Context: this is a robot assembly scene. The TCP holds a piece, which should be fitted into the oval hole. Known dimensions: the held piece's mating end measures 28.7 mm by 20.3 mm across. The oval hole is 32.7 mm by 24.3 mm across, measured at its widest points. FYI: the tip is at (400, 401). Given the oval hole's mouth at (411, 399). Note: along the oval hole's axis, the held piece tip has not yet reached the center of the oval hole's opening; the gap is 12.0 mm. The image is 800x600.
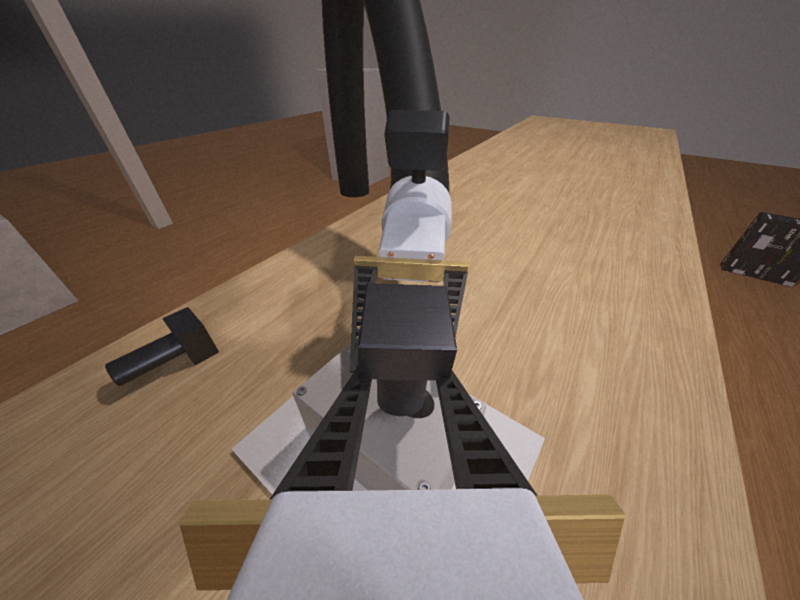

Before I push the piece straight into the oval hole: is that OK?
No. Tilt the piece's rear end 3 deg left and 3 deg away from the camera, pivoting on its tip. Turn it 37 deg clockwise, as seen from its rear end. Move the piece 7.4 mm right and 9.4 mm away from the camera. Then slide it straight in.
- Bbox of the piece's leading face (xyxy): [379, 388, 421, 415]
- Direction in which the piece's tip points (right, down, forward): [-0.06, 0.74, 0.68]
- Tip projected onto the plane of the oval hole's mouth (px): (400, 412)
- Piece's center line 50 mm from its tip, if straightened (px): (399, 347)
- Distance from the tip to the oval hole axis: 11.9 mm
